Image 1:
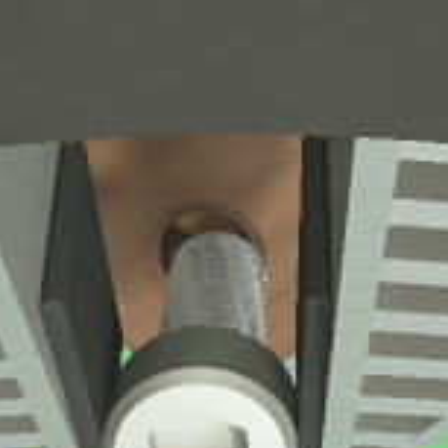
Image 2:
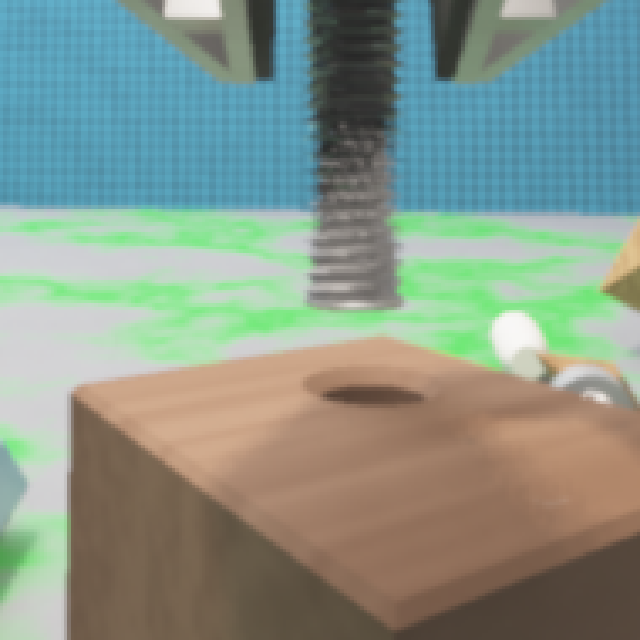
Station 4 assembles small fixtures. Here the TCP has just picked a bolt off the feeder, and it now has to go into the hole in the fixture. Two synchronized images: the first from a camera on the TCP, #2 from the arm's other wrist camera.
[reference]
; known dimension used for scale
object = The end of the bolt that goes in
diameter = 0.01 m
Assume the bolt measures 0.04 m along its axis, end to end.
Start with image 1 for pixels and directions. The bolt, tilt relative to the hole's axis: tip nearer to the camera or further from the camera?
Nearer

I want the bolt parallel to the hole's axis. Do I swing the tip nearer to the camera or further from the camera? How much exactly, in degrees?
Further, 3°

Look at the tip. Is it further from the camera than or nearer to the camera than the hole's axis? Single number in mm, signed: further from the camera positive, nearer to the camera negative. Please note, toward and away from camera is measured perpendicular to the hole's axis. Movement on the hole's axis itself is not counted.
-1.3

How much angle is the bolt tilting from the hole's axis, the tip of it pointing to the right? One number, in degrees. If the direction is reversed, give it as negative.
0

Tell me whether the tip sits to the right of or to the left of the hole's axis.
Right
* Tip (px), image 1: (218, 270)
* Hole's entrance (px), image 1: (205, 257)
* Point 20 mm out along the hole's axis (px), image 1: (195, 320)
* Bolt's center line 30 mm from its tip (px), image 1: (205, 399)
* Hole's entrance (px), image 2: (373, 383)
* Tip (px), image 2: (354, 304)
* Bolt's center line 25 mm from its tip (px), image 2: (353, 44)
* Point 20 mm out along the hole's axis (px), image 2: (372, 173)
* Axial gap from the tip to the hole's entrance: 7.6 mm
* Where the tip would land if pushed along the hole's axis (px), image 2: (354, 387)
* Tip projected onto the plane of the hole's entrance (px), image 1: (221, 248)

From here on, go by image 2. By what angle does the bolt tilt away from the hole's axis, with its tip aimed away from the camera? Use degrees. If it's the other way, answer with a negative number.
-3

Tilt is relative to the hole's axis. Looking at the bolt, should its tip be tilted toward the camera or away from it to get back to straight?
away
